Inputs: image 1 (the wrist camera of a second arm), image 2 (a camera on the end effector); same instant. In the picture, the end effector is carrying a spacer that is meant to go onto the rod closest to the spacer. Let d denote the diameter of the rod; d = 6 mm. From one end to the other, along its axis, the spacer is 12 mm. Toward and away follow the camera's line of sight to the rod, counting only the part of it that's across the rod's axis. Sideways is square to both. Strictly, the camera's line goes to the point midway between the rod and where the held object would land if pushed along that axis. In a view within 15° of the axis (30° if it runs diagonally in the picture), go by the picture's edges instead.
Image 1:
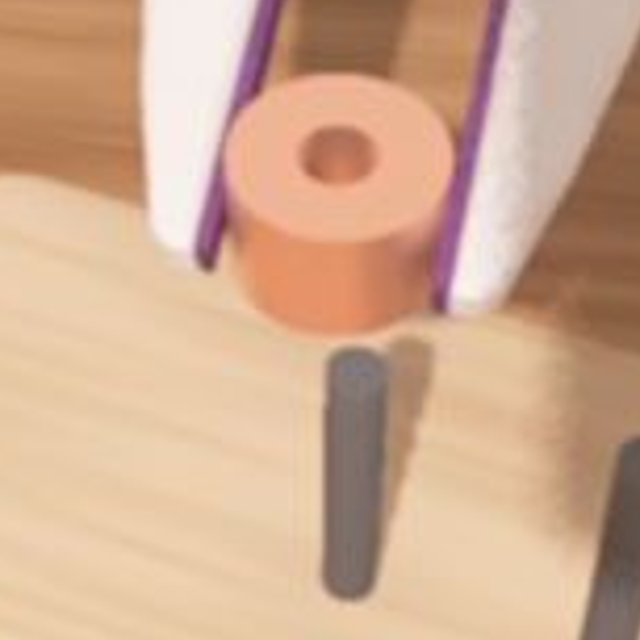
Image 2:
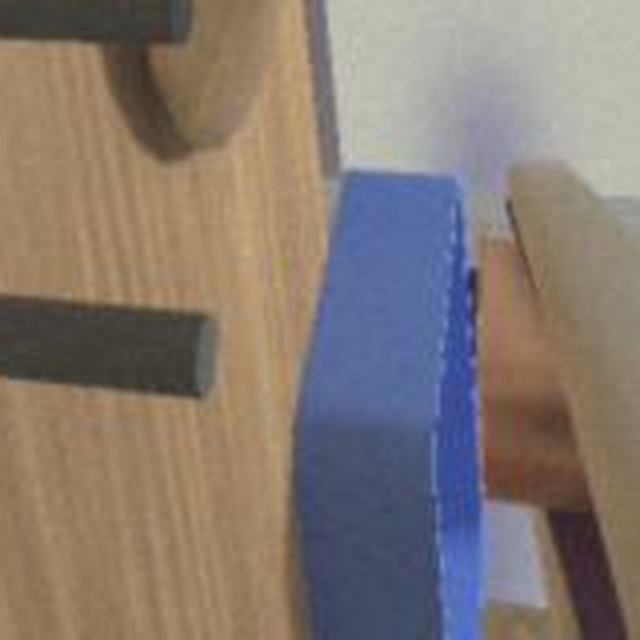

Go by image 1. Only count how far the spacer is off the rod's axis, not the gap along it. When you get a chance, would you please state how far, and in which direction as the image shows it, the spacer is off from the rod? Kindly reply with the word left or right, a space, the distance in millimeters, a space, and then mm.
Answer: left 2.0 mm
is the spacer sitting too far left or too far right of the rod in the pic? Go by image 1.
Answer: too far left
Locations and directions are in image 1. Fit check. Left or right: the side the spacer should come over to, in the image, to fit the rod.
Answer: Right
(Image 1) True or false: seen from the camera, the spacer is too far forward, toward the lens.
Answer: True
